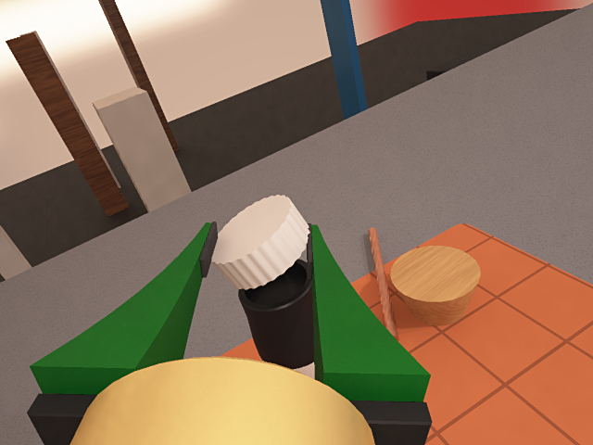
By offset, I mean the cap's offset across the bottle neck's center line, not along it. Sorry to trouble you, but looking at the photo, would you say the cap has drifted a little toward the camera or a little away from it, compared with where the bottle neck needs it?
toward
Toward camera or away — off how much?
1 mm toward the camera.
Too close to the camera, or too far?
Too close.
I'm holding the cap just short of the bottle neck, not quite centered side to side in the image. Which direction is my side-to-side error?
Rightward.
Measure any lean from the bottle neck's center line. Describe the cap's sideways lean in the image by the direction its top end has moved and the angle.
Left, 16°
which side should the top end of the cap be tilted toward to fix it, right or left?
right
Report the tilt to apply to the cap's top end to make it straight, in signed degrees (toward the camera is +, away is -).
+5°
